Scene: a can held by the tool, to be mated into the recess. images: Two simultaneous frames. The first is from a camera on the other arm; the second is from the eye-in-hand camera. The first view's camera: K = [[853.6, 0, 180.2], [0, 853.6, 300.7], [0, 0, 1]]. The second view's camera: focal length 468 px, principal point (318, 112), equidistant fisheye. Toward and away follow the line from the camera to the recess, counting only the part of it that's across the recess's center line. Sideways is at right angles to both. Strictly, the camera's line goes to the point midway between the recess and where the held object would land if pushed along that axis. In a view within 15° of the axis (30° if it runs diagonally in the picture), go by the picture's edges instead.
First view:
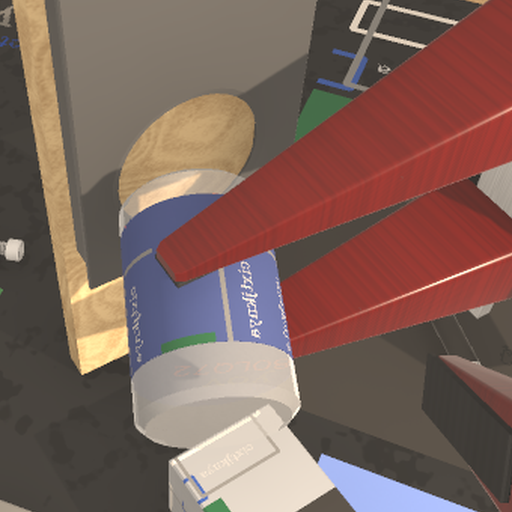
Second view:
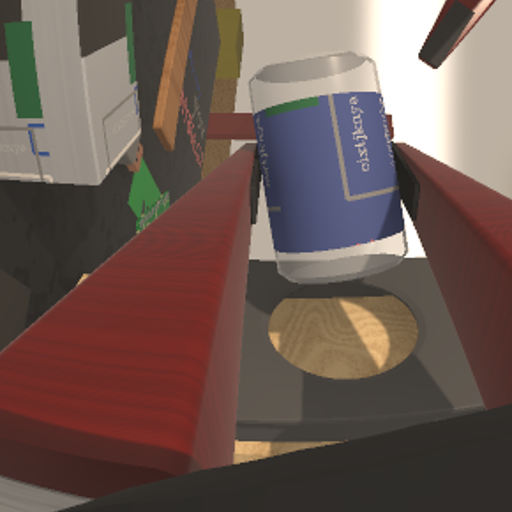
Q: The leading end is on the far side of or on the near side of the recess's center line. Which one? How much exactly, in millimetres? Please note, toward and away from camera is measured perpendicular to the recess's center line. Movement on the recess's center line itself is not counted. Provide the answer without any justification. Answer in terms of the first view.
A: 4 mm to the near side
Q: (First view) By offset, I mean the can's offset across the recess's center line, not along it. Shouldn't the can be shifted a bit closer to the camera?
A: No
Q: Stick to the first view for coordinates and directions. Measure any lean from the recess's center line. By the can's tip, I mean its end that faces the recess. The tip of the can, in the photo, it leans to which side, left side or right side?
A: right
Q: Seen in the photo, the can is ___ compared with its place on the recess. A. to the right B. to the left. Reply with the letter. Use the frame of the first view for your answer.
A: B
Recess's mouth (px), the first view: (191, 164)
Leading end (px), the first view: (191, 207)
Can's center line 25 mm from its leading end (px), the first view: (203, 299)
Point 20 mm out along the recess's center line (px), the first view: (234, 215)
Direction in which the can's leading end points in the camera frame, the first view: [-0.10, -0.88, 0.46]
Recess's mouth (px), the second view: (343, 321)
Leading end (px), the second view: (344, 267)
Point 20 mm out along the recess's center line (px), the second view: (347, 262)
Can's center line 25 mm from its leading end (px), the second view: (329, 177)
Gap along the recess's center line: 13 mm
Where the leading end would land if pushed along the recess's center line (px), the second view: (342, 304)
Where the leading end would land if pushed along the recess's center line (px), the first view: (164, 174)
